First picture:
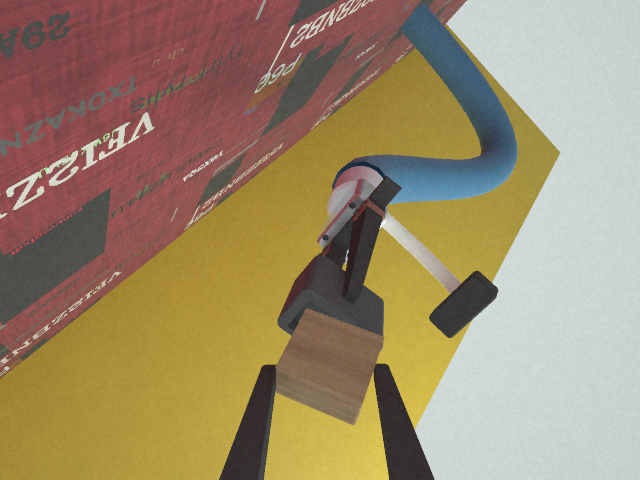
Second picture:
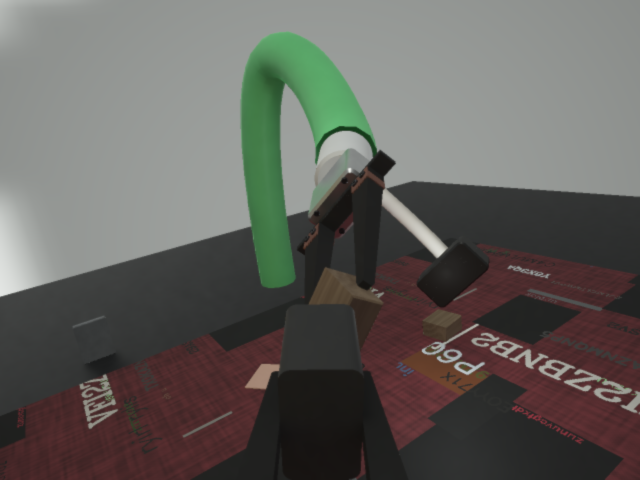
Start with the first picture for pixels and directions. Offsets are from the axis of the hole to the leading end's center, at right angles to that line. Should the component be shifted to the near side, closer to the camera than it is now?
No

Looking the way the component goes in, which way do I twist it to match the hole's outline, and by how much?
Clockwise, 26°

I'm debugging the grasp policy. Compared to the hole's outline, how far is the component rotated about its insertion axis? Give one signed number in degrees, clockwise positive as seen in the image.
-26°

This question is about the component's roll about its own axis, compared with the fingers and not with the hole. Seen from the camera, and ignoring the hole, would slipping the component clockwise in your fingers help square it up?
No

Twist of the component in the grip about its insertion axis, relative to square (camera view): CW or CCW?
CW

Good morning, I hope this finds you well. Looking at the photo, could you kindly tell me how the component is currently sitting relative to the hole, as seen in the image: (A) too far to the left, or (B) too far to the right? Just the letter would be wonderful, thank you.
B

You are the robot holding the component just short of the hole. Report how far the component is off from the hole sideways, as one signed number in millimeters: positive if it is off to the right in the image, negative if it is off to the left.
+7 mm

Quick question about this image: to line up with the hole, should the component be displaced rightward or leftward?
It should be displaced leftward.

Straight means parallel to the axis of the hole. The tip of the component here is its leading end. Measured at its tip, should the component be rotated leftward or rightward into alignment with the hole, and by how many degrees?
Leftward, 10°

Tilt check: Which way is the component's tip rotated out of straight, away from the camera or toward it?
The tip is rotated 20° toward the camera.

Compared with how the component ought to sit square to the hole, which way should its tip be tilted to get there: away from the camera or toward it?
Away from the camera
